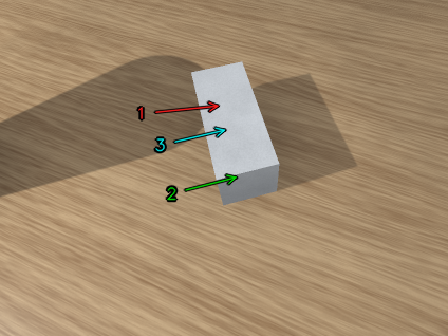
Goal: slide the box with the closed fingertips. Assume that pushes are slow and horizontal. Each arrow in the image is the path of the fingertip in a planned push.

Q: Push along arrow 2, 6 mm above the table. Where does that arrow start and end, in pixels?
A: From (185, 190) to (235, 177)

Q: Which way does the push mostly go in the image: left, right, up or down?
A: right

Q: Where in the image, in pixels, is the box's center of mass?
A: (233, 130)

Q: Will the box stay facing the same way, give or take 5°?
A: No
